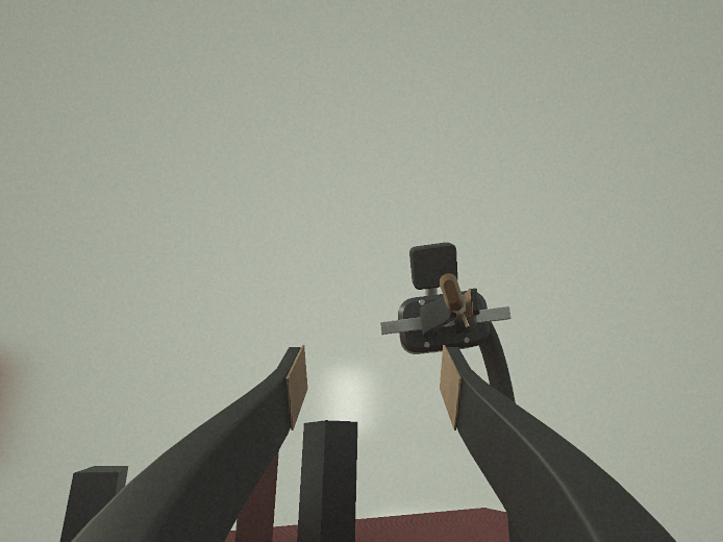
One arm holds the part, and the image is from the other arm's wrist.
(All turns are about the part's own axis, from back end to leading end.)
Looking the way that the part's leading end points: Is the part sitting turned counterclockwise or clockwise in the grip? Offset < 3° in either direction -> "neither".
clockwise
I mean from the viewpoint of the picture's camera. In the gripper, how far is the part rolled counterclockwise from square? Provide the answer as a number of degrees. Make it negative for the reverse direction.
12
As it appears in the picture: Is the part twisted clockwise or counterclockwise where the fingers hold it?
counterclockwise
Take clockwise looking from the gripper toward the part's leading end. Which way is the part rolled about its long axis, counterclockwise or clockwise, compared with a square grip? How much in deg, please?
clockwise, 12°
